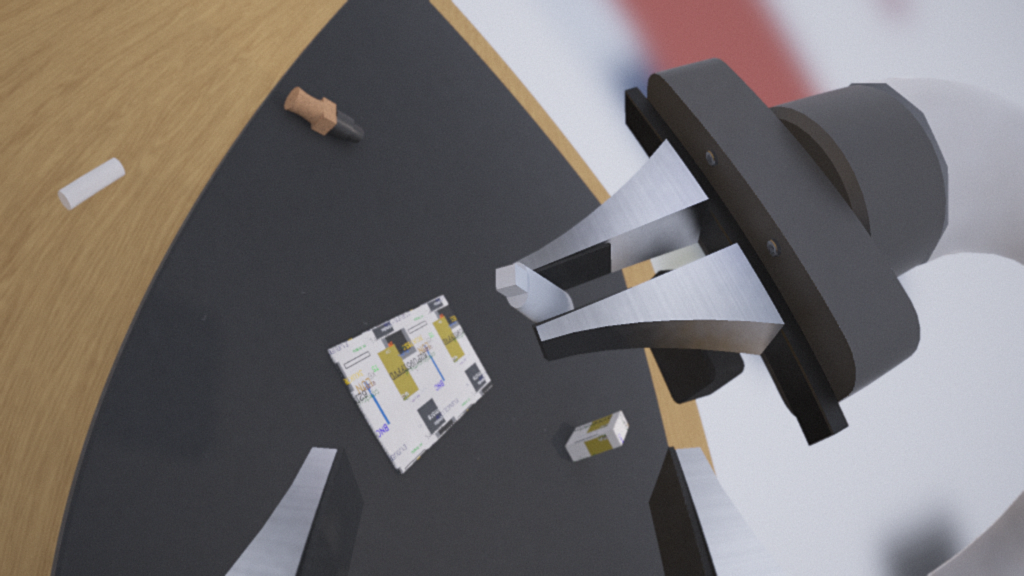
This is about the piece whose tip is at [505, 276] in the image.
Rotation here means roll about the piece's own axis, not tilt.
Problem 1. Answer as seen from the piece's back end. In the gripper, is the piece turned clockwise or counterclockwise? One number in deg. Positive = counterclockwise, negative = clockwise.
17
